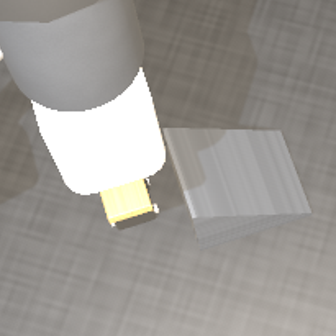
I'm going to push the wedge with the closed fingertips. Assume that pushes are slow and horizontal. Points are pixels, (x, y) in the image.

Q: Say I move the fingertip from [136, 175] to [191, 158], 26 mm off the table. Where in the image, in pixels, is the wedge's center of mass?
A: [223, 184]

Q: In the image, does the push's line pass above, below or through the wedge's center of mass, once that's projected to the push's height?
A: Above it

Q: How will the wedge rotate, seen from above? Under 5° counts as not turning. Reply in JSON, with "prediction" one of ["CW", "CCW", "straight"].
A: {"prediction": "CW"}
